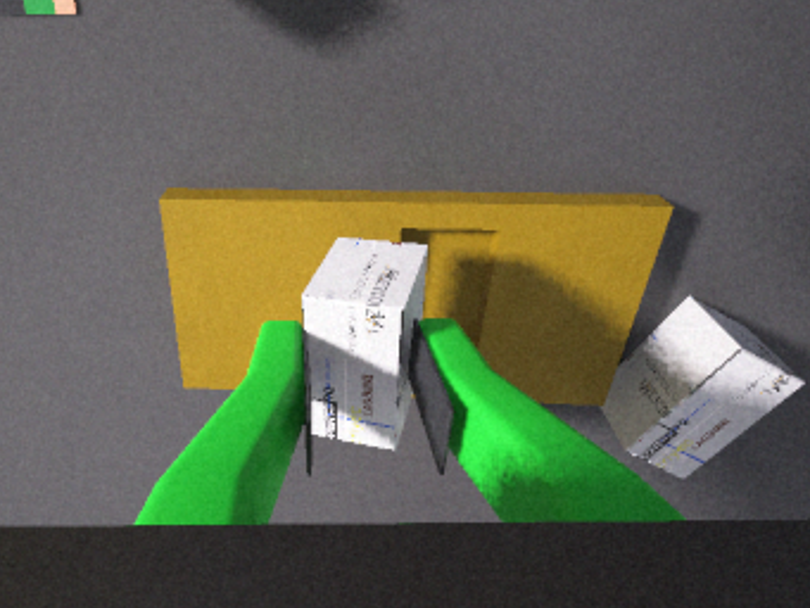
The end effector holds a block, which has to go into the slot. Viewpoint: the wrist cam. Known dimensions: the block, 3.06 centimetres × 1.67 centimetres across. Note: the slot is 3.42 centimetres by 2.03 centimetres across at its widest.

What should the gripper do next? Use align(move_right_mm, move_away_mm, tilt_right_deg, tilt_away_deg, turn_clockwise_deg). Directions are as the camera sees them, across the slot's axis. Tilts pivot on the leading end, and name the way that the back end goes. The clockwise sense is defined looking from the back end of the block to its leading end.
align(12.3, 8.7, 15, -1, 2)
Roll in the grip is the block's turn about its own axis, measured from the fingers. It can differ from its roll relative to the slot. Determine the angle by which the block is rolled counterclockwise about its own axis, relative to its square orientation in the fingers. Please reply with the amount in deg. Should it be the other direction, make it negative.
3.6
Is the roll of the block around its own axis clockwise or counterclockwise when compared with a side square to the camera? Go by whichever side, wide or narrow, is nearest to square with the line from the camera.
counterclockwise
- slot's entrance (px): [440, 302]
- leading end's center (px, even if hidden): [380, 310]
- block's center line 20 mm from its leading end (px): [355, 369]
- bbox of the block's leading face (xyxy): [340, 238, 425, 375]
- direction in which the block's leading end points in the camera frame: [0.34, -0.59, 0.73]
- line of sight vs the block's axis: 33.8 degrees
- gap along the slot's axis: 14.5 mm
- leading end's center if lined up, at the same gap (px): [448, 336]
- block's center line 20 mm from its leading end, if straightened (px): [384, 365]
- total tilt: 15.2 degrees
